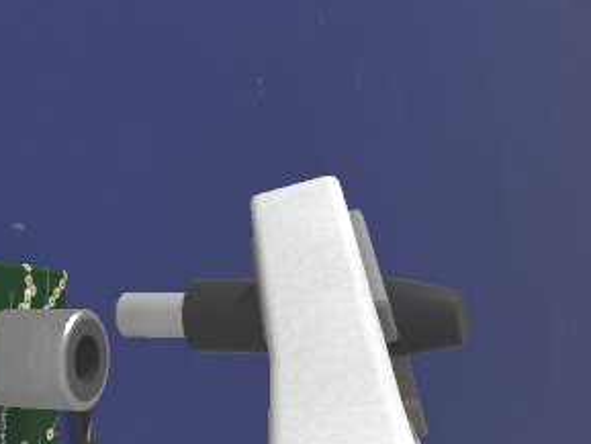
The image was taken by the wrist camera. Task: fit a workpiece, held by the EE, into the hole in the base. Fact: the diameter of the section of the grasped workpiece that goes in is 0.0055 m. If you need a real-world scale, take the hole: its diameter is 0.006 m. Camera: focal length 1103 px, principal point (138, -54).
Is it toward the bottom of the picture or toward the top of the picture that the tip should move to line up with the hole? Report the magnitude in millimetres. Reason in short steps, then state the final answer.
Tip at (120, 314), hole at (87, 359)
Gap along the axis ≈ 0.2 mm
Pushed straight in, it lands at (119, 314)
Its miss has a component of 45.7 px toward the top of the picture
Scale that way ≈ 8.28 px/mm
Offset = 45.7 / 8.28 = 5.5 mm
Answer: 5.5 mm down
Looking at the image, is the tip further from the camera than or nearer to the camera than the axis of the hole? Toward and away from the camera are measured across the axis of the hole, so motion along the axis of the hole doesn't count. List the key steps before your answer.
Tip at (120, 314), hole at (87, 359)
Gap along the axis ≈ 0.2 mm
Pushed straight in, it lands at (119, 314)
Its miss has a component of 31.4 px further from the camera
Scale that way ≈ 3.96 px/mm
Offset = 31.4 / 3.96 = 7.9 mm
Answer: Further
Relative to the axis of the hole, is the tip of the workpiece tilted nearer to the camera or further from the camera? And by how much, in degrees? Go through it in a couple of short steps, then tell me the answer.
If it were straight, the workpiece would be seen about 60° from end-on
It's seen about 62° from end-on
Its back end leans 62 - 60 = 2° further from the camera, so its tip points nearer to the camera
Answer: 2° nearer
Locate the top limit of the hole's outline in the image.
(87, 334)
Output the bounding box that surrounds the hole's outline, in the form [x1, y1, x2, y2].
[74, 334, 99, 385]
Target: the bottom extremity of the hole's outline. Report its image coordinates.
(86, 385)
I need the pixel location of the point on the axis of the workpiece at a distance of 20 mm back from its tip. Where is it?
(262, 316)
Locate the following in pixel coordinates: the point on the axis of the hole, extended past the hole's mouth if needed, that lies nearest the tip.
(88, 359)
